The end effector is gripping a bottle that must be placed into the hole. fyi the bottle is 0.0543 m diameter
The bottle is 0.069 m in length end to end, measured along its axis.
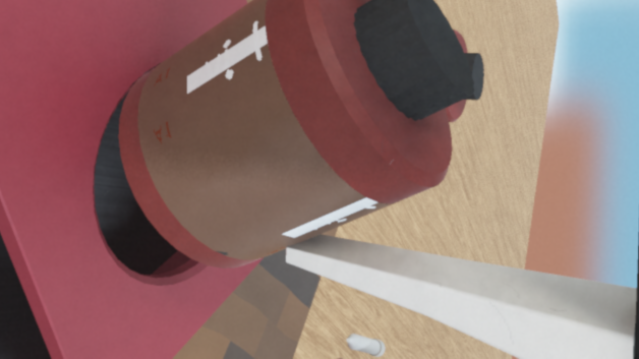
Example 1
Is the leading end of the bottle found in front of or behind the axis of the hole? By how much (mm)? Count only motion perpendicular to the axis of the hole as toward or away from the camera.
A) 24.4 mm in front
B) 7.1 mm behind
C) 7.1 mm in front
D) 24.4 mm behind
C
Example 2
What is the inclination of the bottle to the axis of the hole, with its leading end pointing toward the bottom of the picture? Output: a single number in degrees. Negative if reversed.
27
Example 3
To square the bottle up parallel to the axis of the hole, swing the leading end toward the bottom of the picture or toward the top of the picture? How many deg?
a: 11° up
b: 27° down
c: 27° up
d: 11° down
c
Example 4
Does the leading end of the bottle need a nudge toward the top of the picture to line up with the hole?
no
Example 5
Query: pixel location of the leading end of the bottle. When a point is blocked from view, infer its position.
(204, 163)
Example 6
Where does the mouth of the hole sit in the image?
(187, 169)
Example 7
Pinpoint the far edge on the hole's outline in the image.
(249, 176)
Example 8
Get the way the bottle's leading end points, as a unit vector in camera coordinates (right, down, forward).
[-0.79, 0.44, 0.43]
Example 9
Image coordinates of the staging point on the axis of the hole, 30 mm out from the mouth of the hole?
(277, 181)
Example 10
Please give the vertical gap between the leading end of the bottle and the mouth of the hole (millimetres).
11.8 mm
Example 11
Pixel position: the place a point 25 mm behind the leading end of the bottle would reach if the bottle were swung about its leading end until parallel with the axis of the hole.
(286, 174)
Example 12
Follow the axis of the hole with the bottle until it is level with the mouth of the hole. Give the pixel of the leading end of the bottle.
(170, 159)
